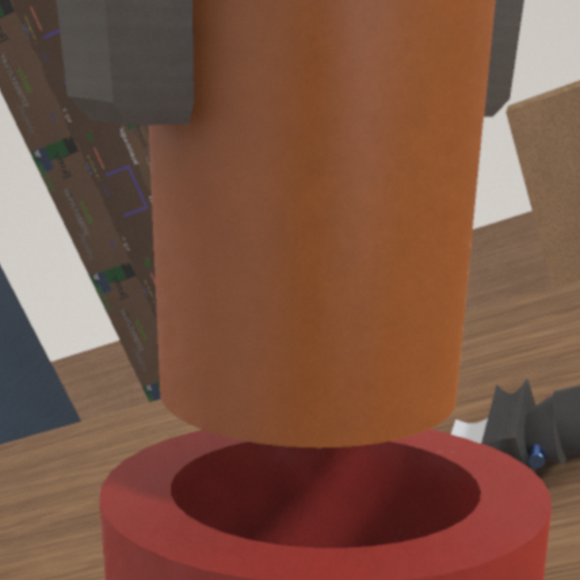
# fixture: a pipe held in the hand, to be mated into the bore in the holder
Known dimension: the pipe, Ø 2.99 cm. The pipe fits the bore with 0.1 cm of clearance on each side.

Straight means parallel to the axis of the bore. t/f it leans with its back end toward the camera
true
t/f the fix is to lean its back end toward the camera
false
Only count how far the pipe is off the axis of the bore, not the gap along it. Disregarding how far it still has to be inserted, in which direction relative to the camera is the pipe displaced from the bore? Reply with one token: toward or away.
away
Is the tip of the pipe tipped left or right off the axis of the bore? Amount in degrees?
Left, 1°
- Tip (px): [308, 390]
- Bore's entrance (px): [325, 483]
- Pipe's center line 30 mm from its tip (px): [317, 68]
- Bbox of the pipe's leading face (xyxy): [160, 348, 455, 446]
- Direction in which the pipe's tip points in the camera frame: [-0.03, 0.90, 0.43]
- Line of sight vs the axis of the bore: 69°
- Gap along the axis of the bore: 9.3 mm
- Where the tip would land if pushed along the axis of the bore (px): [307, 476]
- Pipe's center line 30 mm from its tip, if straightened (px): [312, 68]
